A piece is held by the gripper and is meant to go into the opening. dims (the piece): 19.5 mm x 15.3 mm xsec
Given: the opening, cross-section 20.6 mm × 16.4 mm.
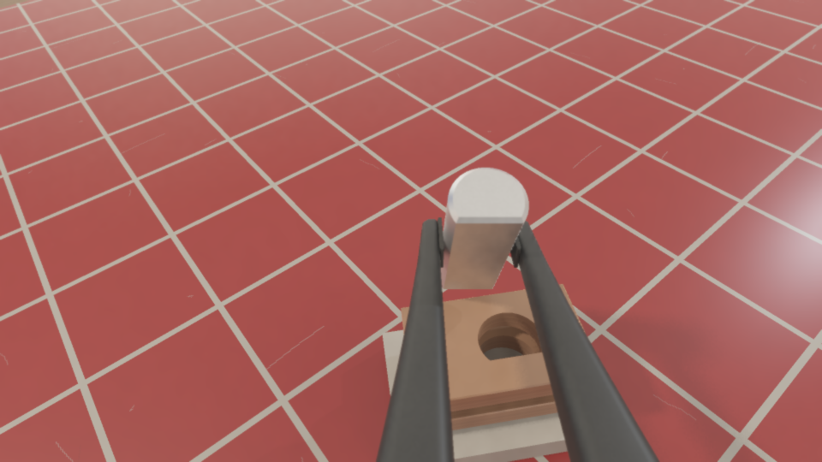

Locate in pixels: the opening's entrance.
[510, 339]

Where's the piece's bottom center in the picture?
[466, 274]

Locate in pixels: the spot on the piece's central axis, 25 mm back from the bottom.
[475, 245]

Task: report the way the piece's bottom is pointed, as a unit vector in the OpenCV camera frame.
[0.00, 0.42, 0.91]

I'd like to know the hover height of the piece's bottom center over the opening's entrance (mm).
7.8

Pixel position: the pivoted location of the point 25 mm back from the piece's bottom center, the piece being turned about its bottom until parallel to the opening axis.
[469, 221]

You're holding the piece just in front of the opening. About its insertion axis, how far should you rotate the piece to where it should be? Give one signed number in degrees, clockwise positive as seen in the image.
-9°

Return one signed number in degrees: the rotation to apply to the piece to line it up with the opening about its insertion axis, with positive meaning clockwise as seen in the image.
-9

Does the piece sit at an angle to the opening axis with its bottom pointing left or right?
Left

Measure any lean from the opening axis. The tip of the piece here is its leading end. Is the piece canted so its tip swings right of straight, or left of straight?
Left

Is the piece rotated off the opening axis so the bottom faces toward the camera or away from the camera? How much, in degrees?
19 degrees away

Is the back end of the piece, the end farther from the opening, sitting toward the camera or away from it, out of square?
Toward the camera

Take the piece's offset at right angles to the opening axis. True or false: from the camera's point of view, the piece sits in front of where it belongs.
False

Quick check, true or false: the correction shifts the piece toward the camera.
True
